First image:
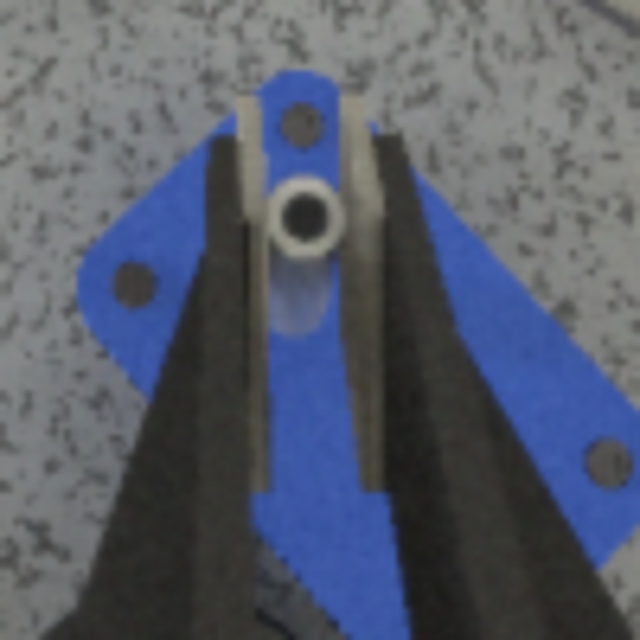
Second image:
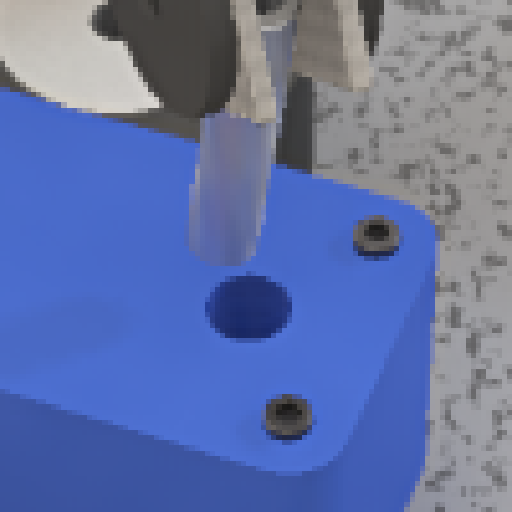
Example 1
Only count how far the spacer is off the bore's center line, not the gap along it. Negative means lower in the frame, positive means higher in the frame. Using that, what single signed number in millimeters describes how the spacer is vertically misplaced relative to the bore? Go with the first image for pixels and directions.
-3.4 mm
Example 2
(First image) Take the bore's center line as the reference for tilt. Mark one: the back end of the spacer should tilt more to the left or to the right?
right
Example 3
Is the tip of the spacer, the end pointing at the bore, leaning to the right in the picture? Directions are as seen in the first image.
Yes
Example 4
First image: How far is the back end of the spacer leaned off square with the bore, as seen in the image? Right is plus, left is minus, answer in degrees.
-4°
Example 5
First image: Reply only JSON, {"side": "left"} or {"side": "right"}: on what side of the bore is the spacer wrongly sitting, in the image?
{"side": "right"}
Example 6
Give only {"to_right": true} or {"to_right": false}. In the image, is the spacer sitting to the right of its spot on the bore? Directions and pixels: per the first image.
{"to_right": true}
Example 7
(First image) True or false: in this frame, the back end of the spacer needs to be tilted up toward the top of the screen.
False
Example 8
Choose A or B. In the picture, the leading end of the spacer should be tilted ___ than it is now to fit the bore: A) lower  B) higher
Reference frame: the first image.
B
